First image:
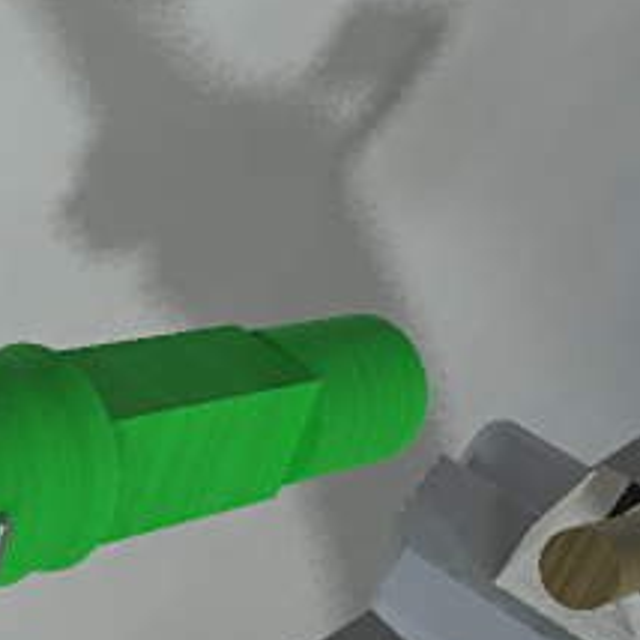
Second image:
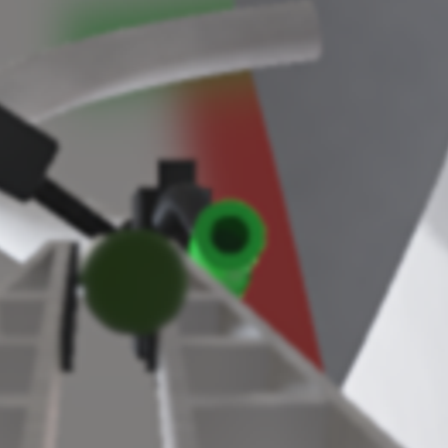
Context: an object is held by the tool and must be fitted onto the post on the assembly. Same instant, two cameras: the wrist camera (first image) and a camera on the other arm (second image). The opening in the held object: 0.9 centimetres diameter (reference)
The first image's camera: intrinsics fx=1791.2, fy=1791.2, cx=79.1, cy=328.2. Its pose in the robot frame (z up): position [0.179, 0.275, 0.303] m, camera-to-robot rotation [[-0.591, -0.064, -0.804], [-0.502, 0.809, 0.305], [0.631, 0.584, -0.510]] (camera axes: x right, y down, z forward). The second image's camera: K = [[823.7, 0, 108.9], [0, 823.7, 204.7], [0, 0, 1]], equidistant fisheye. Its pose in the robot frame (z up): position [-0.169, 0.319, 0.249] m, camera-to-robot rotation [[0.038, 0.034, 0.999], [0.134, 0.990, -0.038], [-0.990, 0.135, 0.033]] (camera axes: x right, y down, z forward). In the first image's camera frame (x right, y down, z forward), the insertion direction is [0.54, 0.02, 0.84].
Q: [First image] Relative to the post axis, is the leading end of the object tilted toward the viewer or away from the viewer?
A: Toward
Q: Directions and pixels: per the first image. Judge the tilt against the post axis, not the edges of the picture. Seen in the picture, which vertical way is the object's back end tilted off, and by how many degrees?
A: Down, 4.5°
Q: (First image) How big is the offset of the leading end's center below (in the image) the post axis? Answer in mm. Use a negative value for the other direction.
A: -21.5
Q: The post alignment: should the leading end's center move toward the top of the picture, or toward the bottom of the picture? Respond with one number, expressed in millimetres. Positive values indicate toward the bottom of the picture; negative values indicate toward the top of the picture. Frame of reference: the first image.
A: 21.5
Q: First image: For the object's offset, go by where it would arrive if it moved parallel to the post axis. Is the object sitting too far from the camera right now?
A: Yes
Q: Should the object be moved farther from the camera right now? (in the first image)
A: No
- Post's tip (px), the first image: (579, 568)
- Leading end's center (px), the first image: (365, 387)
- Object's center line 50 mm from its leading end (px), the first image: (32, 457)
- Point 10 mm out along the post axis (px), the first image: (547, 578)
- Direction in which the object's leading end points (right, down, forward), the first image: [0.68, -0.10, 0.72]
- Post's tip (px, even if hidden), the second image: (102, 259)
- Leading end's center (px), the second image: (229, 234)
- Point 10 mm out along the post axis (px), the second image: (100, 258)
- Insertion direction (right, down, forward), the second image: [0.04, -0.04, -1.00]
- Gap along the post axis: 2.7 mm
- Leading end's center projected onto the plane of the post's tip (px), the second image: (232, 234)
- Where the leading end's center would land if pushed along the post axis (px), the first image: (375, 387)
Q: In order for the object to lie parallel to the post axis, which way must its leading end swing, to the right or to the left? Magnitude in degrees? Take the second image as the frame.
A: Right, 6.2°
